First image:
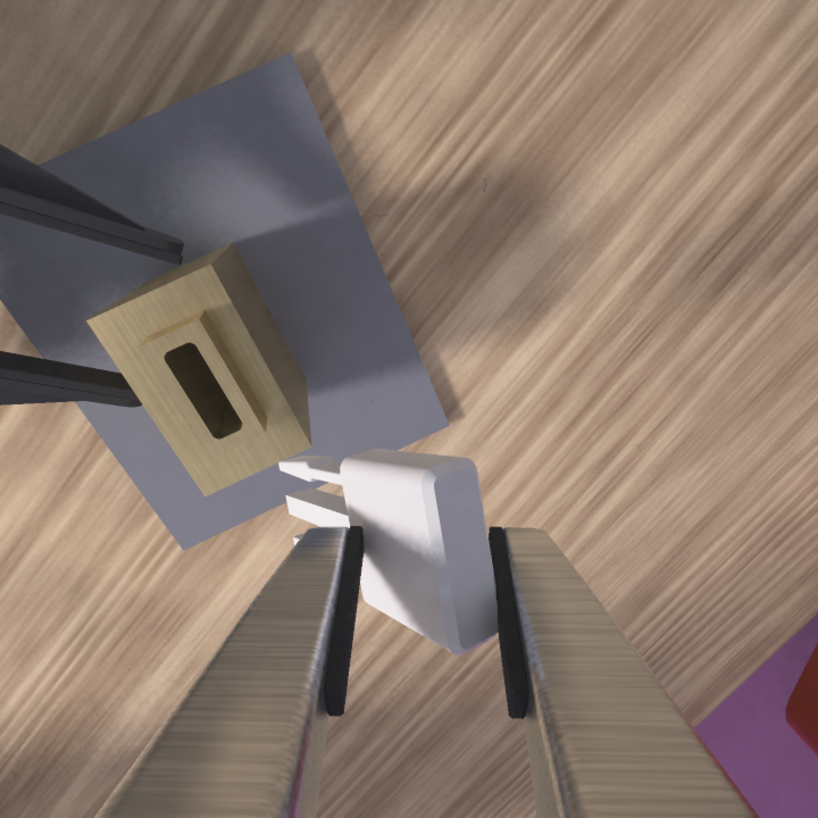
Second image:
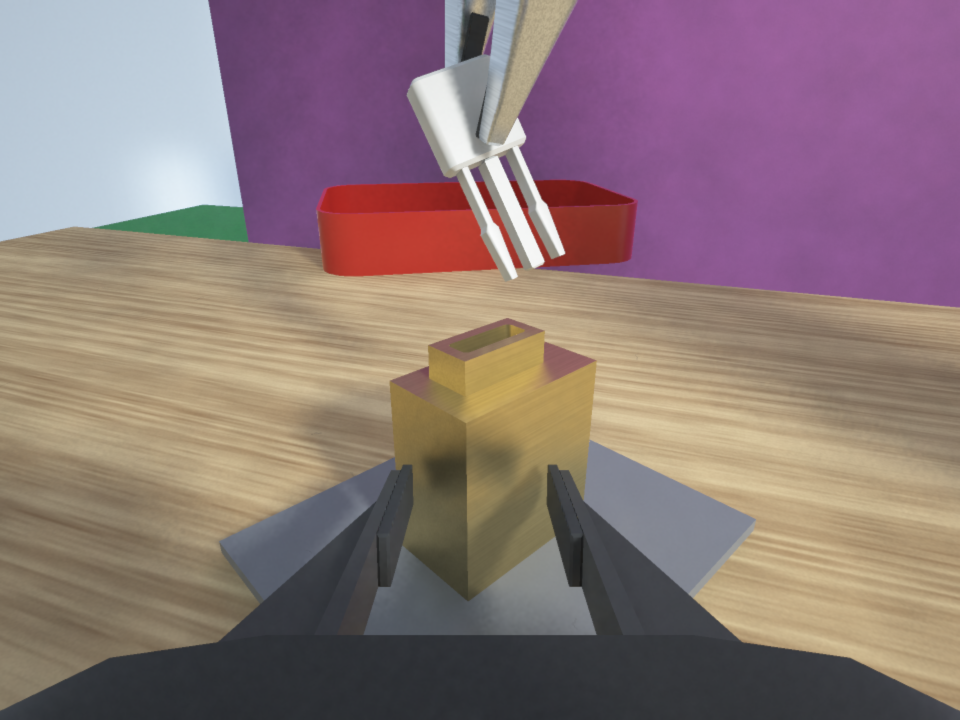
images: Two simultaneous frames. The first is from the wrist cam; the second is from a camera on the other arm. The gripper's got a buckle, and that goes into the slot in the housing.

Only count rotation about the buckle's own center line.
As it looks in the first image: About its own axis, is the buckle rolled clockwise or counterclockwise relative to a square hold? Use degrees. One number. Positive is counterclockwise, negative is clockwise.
11
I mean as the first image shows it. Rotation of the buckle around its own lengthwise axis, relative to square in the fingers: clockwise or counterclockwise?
counterclockwise
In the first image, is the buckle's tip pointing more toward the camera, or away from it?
away
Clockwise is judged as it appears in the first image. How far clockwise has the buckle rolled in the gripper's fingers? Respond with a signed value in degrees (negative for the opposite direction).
-11
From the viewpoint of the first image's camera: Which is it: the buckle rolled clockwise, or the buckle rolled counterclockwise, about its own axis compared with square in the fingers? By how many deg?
11° counterclockwise
